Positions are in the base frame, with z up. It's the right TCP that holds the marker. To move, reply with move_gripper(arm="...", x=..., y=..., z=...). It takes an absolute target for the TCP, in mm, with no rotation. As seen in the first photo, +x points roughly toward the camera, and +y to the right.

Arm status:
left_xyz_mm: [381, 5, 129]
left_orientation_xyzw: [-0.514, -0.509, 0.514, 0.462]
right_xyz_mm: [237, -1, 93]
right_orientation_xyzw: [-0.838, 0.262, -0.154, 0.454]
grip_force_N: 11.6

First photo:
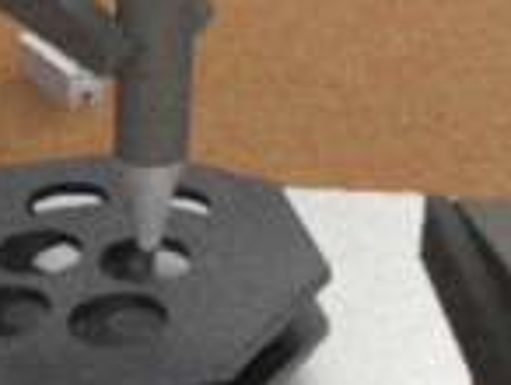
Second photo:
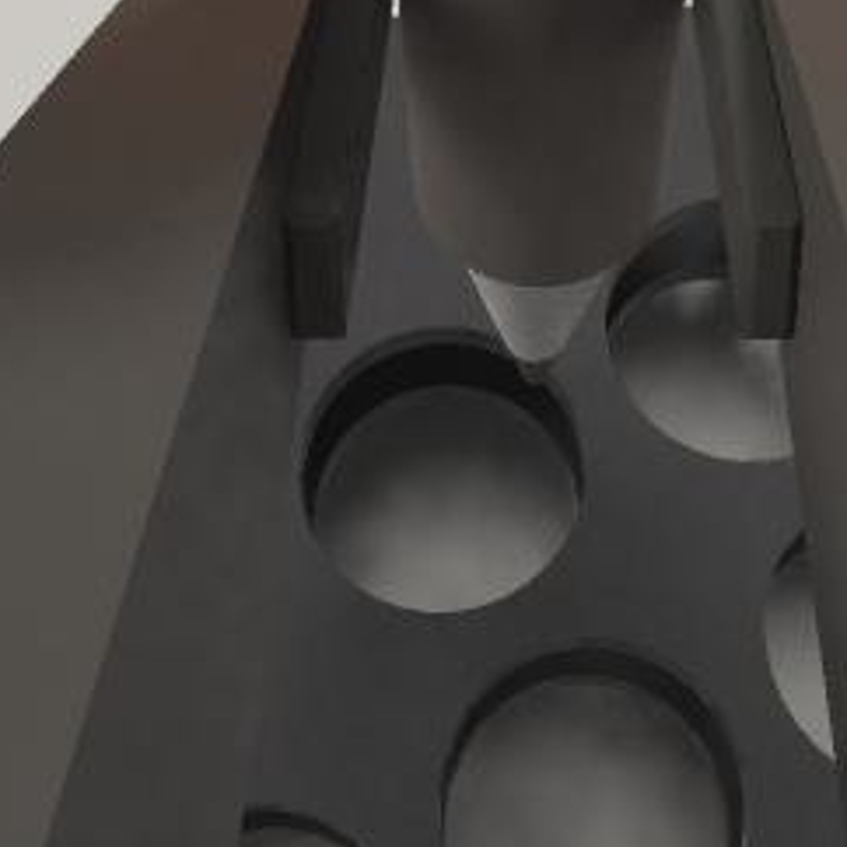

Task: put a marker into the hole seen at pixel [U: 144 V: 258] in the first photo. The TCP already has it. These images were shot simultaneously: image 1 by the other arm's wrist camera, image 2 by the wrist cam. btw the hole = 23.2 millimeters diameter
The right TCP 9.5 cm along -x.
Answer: move_gripper(arm="right", x=142, y=-1, z=93)
